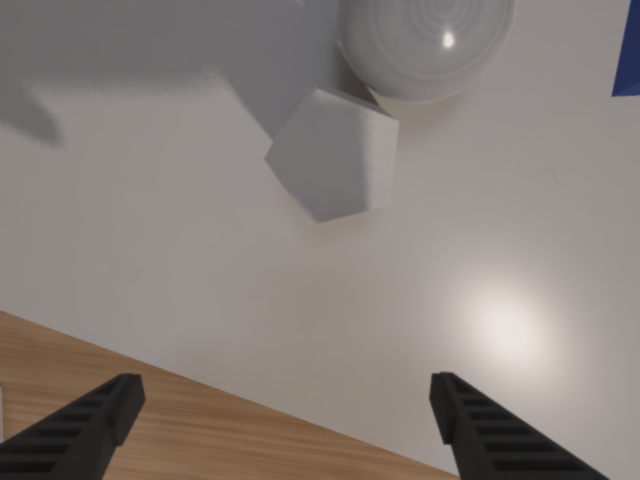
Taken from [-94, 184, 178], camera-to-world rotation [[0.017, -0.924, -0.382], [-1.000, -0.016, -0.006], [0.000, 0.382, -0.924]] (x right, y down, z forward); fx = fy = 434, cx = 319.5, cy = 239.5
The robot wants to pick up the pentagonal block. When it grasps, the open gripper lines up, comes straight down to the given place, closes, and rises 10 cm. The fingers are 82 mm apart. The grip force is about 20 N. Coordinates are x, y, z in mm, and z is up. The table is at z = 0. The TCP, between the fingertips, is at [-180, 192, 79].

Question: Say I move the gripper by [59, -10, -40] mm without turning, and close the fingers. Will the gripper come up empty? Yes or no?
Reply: No

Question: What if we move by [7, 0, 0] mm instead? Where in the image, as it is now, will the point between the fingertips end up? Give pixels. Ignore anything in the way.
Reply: [286, 364]

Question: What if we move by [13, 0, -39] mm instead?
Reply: [294, 281]
